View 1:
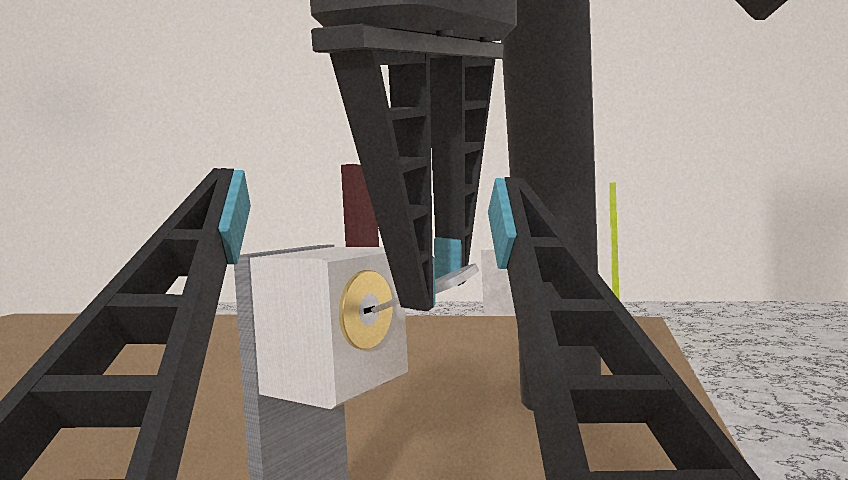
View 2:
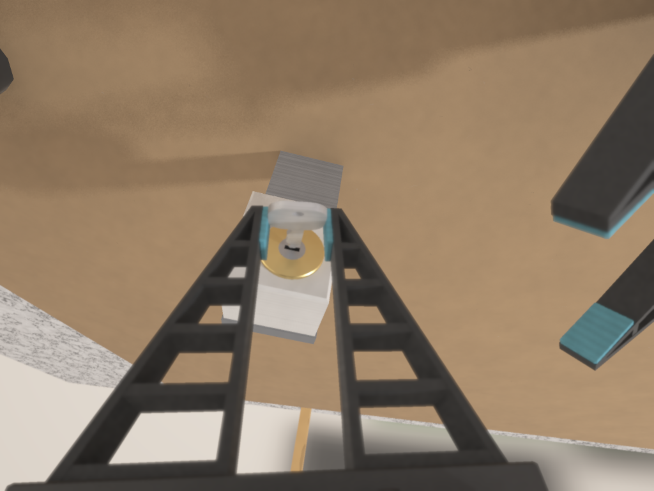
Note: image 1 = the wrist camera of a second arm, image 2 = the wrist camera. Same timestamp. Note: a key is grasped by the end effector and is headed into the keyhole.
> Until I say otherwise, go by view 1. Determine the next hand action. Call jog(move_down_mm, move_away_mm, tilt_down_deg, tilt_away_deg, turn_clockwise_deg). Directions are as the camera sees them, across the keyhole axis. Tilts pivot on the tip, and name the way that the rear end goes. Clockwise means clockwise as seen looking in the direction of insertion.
jog(0.0, 0.0, 19, 5, 11)
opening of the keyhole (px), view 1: (369, 309)
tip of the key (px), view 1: (373, 310)
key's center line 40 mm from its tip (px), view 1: (452, 279)
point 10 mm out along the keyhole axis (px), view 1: (389, 311)
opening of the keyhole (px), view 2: (292, 248)
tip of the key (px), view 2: (292, 245)
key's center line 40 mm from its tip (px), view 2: (297, 214)
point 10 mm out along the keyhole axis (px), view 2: (294, 235)
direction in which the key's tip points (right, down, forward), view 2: [-0.14, 0.28, 0.95]
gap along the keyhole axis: 1.9 mm
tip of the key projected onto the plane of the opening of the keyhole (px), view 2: (292, 248)
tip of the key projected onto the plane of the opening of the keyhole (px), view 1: (369, 309)

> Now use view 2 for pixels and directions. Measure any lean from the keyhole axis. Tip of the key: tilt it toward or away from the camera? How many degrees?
Toward, 20°

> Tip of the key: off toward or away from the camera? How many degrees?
Away, 20°
